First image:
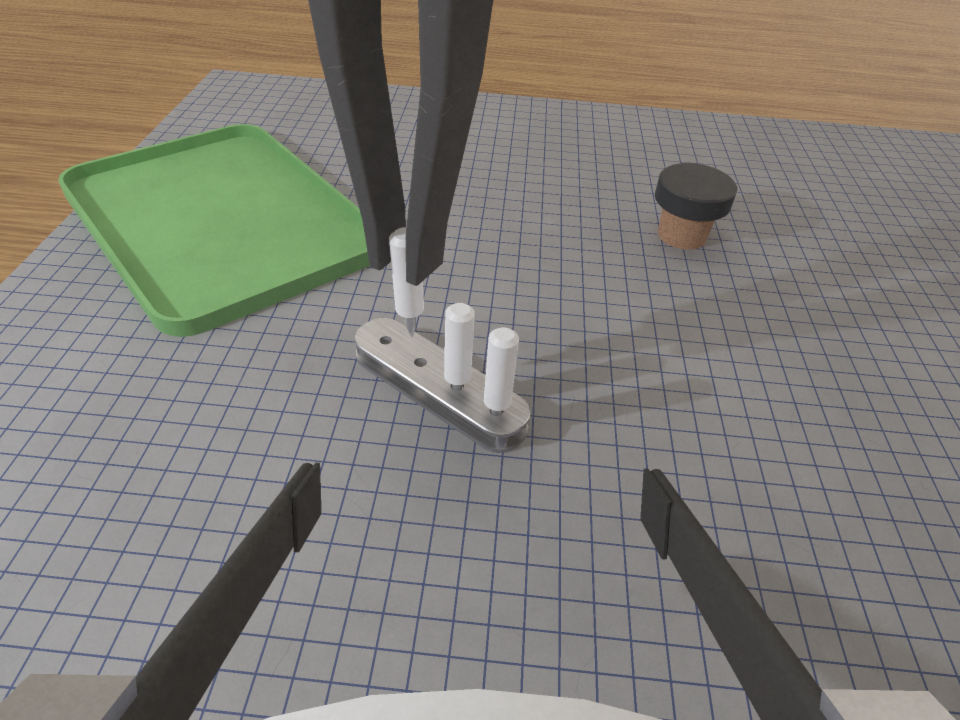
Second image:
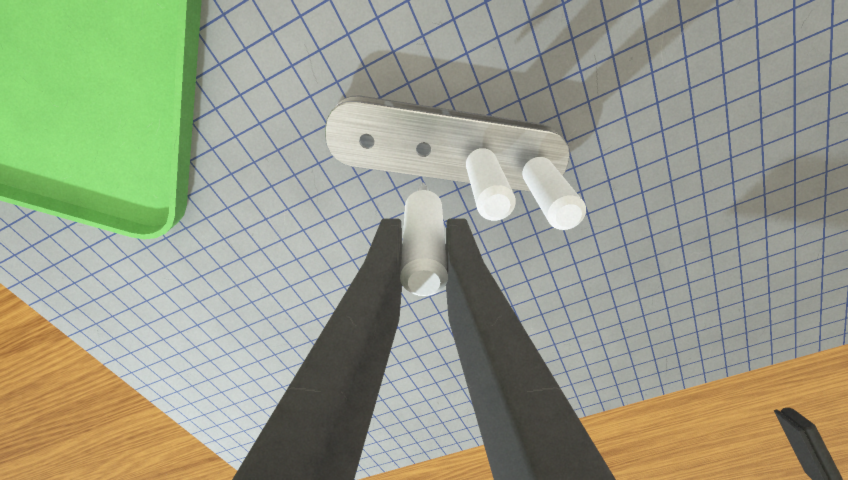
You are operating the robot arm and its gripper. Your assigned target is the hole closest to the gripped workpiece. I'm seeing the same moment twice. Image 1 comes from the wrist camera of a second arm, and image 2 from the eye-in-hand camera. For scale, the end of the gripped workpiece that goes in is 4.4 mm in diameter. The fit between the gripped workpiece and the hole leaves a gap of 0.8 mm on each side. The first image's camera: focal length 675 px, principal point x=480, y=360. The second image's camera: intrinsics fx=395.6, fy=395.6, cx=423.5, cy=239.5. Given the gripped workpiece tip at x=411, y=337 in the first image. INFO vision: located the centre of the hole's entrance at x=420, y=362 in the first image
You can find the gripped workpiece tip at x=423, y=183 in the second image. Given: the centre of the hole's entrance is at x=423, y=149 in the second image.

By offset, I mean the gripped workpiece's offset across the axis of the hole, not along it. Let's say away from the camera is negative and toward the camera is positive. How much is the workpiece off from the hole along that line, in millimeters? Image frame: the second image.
-6 mm
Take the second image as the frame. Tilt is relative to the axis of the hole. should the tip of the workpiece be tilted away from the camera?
yes
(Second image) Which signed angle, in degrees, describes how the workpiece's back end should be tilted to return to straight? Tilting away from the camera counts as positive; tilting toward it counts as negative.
-3°
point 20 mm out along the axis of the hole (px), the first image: x=419, y=329
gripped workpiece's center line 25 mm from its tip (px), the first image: x=408, y=293
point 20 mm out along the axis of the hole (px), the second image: x=423, y=167
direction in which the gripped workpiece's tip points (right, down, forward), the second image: [0.00, -0.56, 0.83]
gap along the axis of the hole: 20 mm
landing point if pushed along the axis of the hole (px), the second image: x=423, y=164
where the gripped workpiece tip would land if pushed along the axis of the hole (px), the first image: x=412, y=369
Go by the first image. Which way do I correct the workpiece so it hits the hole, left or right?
right
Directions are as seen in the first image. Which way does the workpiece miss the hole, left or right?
left
